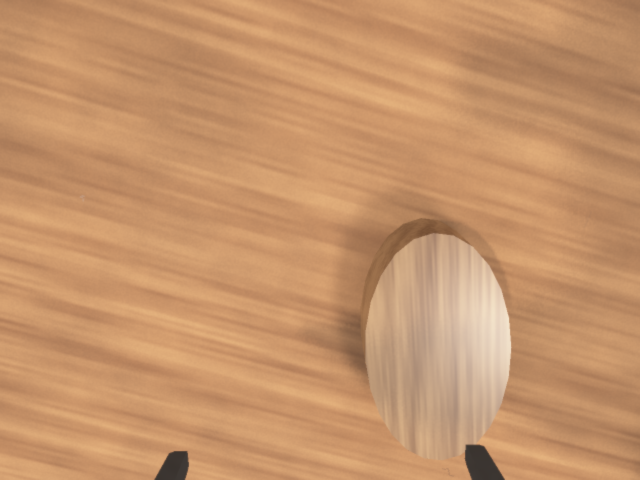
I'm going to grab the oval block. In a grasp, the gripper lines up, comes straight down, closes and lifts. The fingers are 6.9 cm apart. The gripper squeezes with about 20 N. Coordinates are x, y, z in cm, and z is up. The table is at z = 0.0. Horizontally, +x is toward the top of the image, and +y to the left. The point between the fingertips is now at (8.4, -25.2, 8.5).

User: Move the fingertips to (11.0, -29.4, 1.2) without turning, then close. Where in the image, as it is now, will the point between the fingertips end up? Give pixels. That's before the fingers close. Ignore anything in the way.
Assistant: (437, 265)

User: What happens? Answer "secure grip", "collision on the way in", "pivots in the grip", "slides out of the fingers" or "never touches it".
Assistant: secure grip

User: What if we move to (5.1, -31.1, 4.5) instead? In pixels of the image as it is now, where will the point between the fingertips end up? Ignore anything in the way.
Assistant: (497, 459)

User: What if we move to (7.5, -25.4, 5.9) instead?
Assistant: (332, 424)

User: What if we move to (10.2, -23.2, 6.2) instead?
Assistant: (255, 348)

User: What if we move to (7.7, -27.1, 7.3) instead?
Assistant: (394, 449)

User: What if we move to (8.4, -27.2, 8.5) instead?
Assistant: (407, 454)
